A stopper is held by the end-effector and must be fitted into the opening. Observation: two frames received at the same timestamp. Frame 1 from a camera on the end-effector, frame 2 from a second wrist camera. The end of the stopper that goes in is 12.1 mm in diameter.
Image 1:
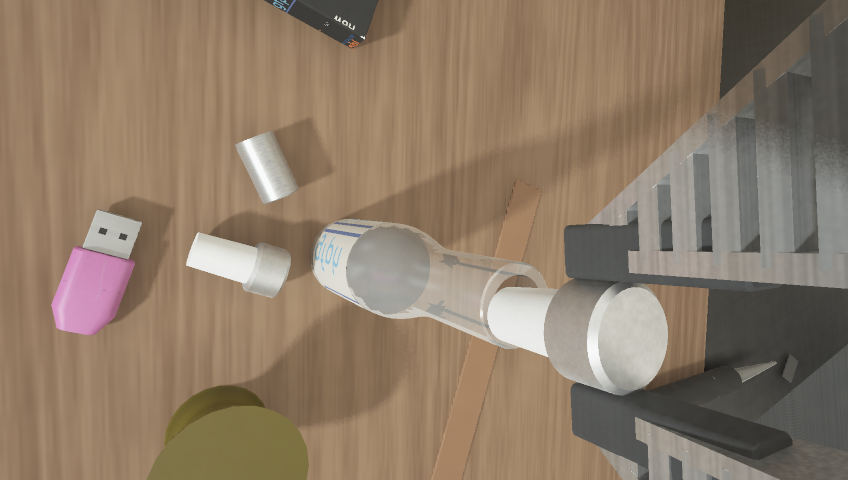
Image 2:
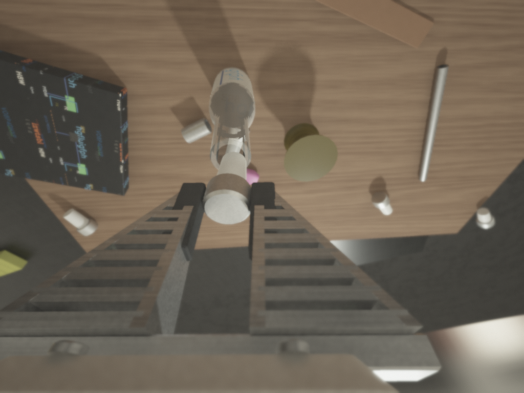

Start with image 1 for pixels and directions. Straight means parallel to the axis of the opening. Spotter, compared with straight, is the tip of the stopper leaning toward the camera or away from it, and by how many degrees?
Away from the camera, 2°

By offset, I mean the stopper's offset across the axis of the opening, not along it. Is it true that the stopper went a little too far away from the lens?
No

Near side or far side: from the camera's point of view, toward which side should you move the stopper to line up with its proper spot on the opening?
Far side

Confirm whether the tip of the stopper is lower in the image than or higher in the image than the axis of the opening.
Lower

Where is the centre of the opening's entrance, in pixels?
(517, 305)

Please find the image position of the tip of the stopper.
(509, 314)

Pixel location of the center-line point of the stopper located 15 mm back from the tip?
(564, 324)

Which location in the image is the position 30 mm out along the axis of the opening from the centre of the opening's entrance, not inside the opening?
(649, 344)

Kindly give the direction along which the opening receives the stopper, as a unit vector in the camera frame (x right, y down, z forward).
[-0.48, -0.06, 0.87]

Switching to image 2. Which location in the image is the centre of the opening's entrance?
(230, 157)

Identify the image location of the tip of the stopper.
(234, 162)

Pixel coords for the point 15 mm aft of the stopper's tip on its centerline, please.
(230, 184)

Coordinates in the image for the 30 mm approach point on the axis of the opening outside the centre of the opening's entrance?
(228, 204)

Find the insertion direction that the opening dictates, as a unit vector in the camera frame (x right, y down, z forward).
[-0.09, -0.65, 0.75]

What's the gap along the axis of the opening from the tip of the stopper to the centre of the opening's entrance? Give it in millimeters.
0.6 mm

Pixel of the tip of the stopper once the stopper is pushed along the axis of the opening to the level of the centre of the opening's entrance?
(234, 161)

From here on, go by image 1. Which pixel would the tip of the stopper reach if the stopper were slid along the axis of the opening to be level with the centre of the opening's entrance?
(508, 313)
